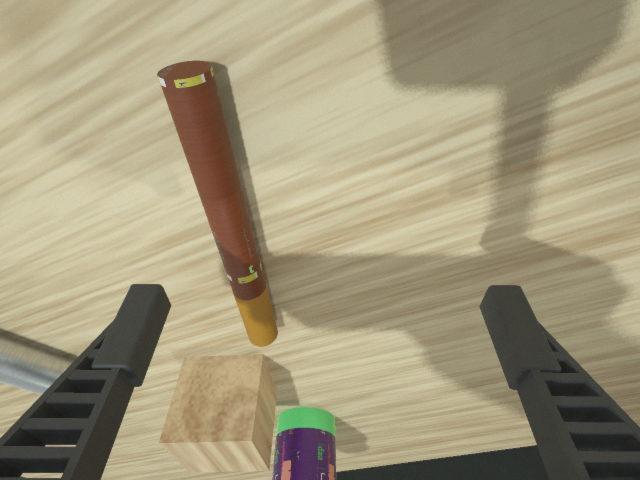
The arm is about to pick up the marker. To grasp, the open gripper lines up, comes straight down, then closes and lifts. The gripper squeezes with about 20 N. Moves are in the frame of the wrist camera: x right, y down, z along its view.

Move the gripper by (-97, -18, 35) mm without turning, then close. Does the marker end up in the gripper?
No

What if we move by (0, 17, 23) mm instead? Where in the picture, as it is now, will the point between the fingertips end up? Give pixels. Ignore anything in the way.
(323, 331)

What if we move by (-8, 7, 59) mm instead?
(306, 291)

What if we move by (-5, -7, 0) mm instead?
(310, 274)

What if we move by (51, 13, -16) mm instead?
(504, 350)

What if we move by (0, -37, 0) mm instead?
(324, 182)

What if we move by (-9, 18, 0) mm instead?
(298, 351)
